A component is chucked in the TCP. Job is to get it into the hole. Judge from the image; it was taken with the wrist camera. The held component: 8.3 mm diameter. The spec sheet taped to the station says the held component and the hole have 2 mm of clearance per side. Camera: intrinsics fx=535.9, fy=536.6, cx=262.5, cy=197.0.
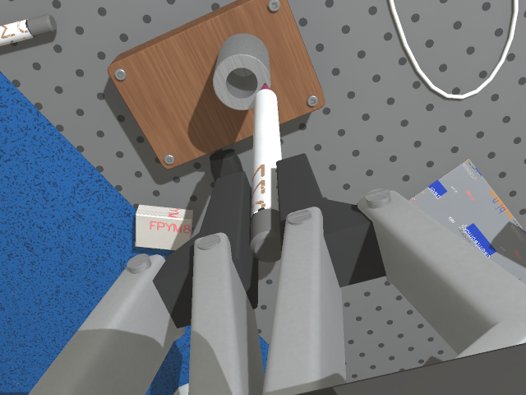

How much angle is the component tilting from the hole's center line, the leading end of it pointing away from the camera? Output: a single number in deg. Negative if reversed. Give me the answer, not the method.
0

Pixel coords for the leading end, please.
(265,84)

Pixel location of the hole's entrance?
(241,83)

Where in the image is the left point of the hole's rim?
(226,82)

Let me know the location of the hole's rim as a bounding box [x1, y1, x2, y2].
[226, 67, 257, 98]

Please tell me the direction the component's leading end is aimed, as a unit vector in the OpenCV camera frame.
[0.00, -0.50, 0.86]

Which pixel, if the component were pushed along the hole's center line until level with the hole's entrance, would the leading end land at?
(265,83)
